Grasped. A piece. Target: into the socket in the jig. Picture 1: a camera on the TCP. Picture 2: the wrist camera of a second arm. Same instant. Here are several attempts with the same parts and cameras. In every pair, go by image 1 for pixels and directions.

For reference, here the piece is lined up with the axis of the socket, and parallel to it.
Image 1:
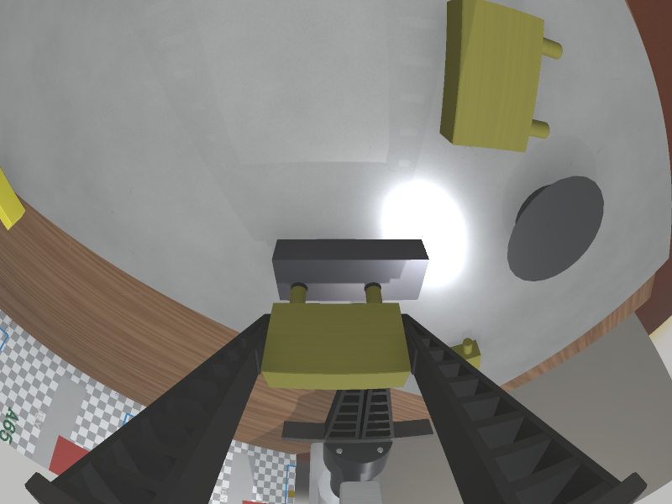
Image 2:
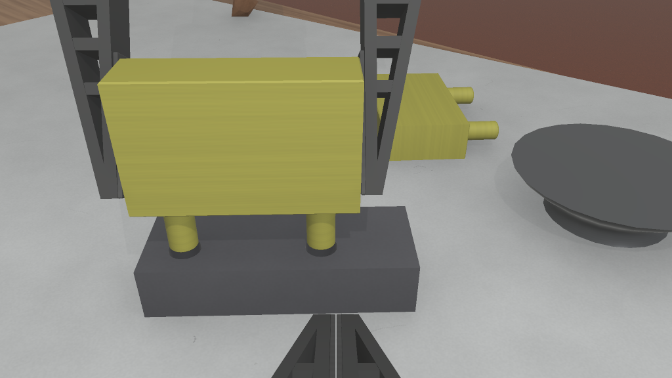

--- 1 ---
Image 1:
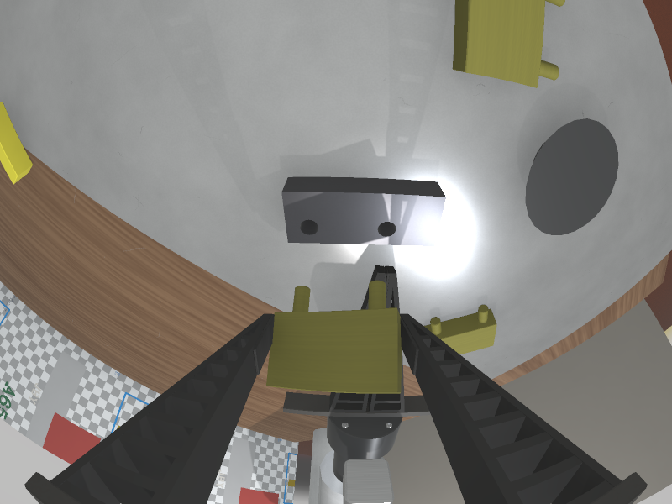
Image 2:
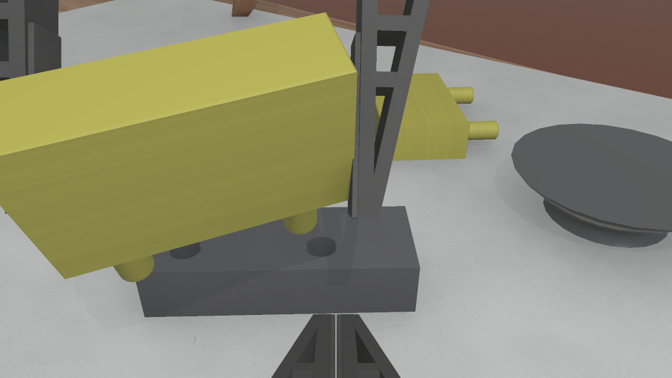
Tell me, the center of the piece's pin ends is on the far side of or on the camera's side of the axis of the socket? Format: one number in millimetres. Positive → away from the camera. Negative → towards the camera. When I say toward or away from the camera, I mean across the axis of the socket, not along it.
+22.4

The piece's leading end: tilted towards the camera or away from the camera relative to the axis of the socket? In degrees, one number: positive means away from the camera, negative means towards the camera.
-22

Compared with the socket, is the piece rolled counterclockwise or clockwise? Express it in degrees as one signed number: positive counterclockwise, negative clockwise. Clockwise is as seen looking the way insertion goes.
+17

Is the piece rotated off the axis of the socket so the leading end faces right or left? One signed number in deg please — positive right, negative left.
+1
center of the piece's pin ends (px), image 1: (338, 285)
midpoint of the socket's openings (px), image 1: (348, 228)
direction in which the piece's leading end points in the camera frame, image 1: [0.05, -0.88, 0.47]

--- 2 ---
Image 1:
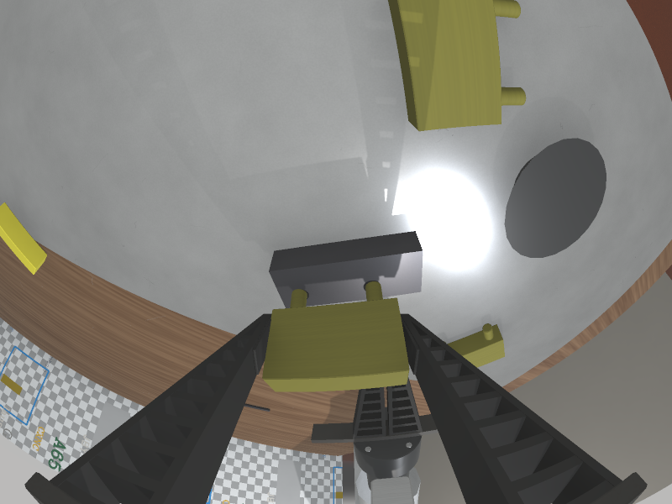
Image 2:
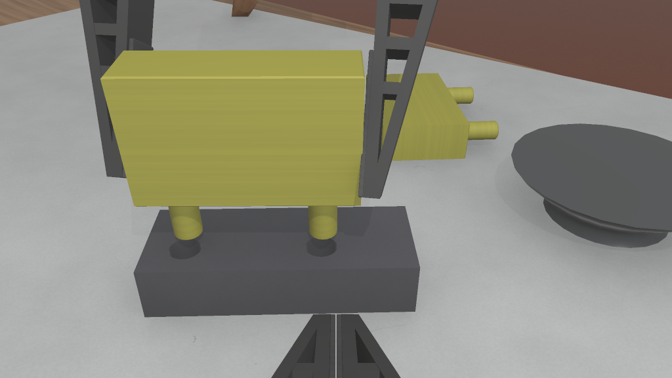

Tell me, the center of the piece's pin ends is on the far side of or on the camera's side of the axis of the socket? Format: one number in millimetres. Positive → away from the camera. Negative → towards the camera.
-4.0

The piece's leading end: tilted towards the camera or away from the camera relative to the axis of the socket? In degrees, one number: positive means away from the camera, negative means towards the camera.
-3

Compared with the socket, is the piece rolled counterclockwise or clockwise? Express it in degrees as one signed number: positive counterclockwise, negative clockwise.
-1

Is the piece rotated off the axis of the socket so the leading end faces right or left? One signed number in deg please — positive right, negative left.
0
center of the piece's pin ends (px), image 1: (335, 289)
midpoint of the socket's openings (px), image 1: (335, 291)
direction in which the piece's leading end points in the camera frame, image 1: [-0.01, -0.68, 0.74]

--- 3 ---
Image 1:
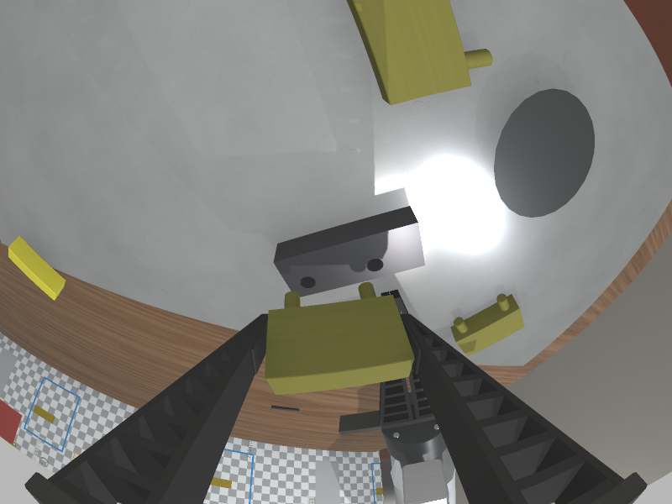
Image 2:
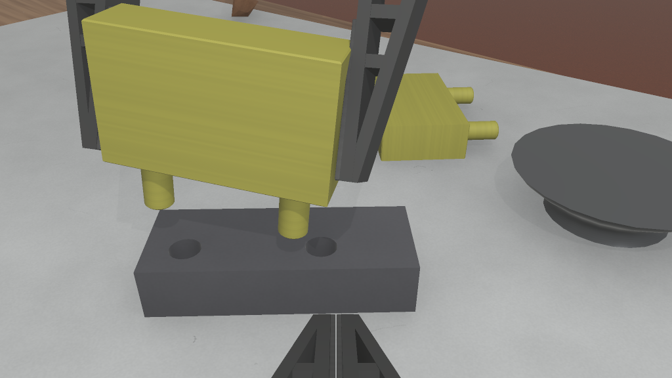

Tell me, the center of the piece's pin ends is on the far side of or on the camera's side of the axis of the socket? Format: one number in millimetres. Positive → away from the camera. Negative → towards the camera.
+2.0

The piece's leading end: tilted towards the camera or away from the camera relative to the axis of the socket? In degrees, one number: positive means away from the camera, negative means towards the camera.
+1

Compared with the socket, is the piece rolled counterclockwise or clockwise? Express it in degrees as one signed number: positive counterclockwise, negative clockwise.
-15

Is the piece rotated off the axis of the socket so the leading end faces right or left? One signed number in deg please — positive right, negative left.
-5
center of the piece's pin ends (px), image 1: (328, 291)
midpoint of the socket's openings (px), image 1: (340, 274)
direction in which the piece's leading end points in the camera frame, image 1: [-0.12, -0.60, 0.79]
